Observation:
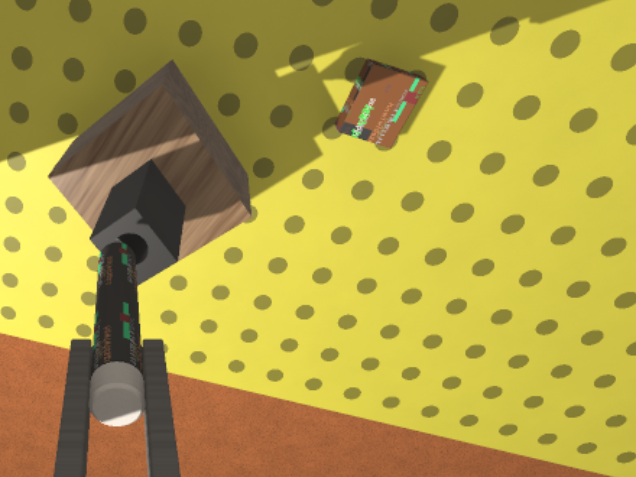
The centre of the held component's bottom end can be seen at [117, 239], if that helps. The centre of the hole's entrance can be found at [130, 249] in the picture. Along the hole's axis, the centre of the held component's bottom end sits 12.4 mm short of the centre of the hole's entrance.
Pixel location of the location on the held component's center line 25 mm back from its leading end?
[117, 263]

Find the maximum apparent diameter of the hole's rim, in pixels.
36

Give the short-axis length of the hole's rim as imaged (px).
31

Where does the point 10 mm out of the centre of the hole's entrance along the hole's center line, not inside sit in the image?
[127, 259]

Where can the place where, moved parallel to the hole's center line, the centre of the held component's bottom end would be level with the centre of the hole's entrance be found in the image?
[121, 228]

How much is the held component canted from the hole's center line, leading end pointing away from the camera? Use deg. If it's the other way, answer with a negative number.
6

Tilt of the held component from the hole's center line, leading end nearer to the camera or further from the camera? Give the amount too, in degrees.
6 deg further

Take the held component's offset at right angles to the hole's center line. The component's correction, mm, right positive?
7.5 mm

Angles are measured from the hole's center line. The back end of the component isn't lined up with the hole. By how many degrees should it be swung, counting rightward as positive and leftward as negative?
-8°

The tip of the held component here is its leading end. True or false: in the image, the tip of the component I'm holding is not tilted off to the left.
False

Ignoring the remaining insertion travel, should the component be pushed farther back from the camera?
Yes.
